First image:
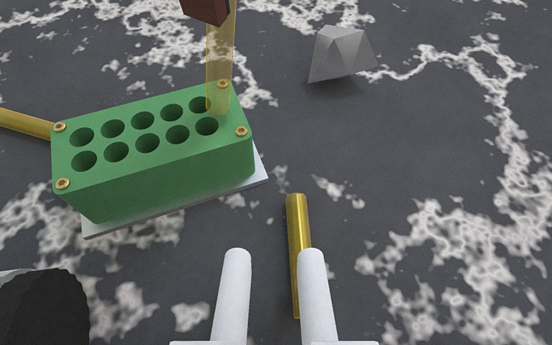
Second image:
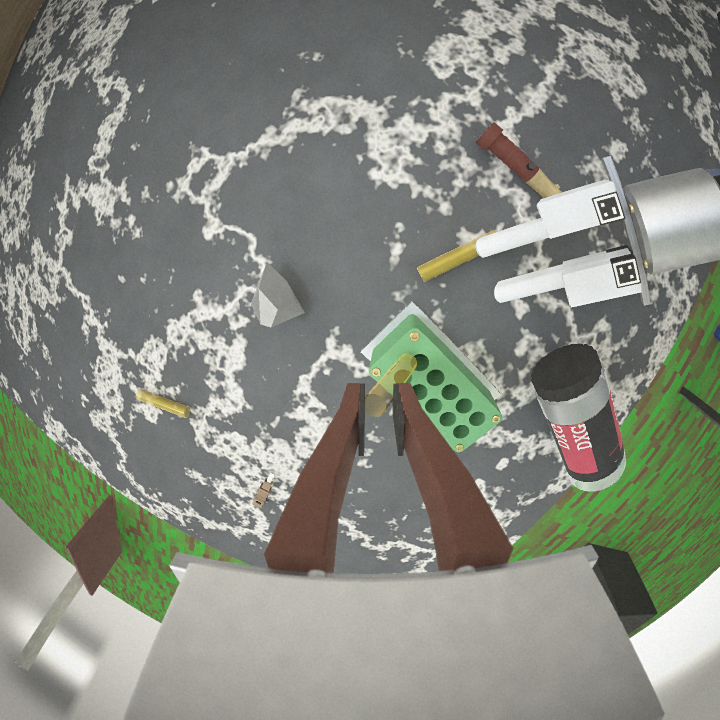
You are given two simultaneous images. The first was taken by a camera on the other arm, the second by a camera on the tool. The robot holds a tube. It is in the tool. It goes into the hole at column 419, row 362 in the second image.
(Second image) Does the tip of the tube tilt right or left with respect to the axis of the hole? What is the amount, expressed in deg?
16° right

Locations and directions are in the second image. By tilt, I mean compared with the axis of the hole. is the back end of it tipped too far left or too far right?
left

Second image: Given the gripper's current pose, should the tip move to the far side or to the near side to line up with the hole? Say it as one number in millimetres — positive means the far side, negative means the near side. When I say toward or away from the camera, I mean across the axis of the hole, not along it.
+4.4

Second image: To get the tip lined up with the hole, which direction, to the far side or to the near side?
Far side

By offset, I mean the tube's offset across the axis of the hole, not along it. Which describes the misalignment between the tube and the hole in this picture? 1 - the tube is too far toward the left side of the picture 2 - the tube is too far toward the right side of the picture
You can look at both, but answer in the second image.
1

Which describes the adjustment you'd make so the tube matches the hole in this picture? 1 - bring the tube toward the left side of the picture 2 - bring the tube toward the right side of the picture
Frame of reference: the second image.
2

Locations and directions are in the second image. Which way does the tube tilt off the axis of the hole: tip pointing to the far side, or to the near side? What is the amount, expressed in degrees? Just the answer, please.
5° to the far side

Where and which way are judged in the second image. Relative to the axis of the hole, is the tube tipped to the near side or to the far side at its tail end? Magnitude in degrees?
5° to the near side
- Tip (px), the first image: (217, 109)
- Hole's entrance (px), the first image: (206, 126)
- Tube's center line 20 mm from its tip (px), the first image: (218, 77)
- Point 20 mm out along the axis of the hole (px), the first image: (200, 101)
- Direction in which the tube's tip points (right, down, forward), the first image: [-0.15, 0.69, 0.71]
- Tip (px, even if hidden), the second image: (408, 361)
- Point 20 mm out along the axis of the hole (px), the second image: (421, 374)
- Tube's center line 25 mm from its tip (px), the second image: (398, 374)
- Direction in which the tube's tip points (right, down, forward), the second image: [0.35, -0.32, 0.88]
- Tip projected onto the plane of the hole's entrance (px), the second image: (408, 358)
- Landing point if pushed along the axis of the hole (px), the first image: (219, 117)
